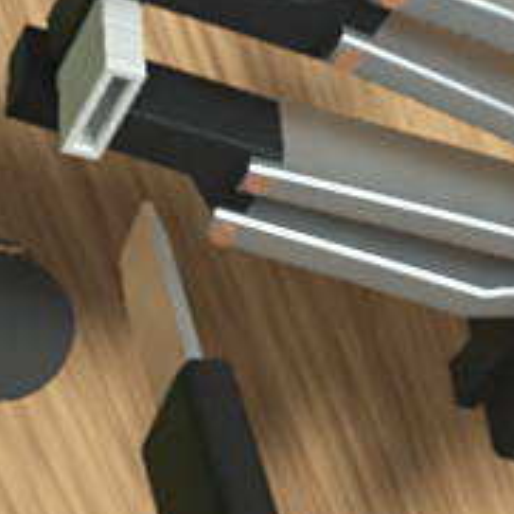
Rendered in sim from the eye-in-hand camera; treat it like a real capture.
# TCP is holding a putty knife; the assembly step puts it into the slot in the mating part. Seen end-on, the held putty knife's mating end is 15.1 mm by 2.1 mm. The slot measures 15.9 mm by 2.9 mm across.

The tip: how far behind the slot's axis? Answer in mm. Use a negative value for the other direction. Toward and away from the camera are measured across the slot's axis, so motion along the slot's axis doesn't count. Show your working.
Tip at (134, 229), slot at (102, 114)
Gap along the axis ≈ 27.5 mm
Pushed straight in, it lands at (124, 102)
Its miss has a component of 10.3 px toward the viewer
Scale that way ≈ 4.52 px/mm
Offset = 10.3 / 4.52 = 2.3 mm
So: -2.3
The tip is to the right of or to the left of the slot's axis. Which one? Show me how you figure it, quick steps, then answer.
Tip at (134, 229), slot at (102, 114)
Gap along the axis ≈ 27.5 mm
Pushed straight in, it lands at (124, 102)
Its miss has a component of 23.4 px to the right
Scale that way ≈ 6.31 px/mm
Offset = 23.4 / 6.31 = 3.7 mm
So: right
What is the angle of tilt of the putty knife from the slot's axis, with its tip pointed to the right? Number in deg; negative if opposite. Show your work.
Tip at (134, 229)
30 mm back along its center line: (181, 396)
If it were straight, that would be at (149, 394)
The difference has a component of 32.0 px to the right
At about 7.34 px/mm, that's 32.0 / 7.34 = 4.4 mm
Its back end leans asin(4.4 / 30) = 8° that way, so its tip points to the left
So: -8
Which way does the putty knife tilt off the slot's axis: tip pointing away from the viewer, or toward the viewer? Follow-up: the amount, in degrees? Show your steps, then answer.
If it were straight, the putty knife would be seen about 48° from end-on
It's seen about 52° from end-on
Its back end leans 52 - 48 = 4° away from the viewer, so its tip points toward the viewer
So: 4 degrees toward
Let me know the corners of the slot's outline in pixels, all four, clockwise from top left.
(112, 77), (130, 82), (92, 150), (75, 146)
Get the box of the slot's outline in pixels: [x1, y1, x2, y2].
[75, 77, 130, 150]
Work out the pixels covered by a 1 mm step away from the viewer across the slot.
4.5
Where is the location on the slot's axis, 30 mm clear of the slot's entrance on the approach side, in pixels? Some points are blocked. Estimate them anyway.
(111, 254)
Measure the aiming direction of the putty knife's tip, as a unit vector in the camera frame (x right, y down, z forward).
[-0.31, -0.88, 0.36]
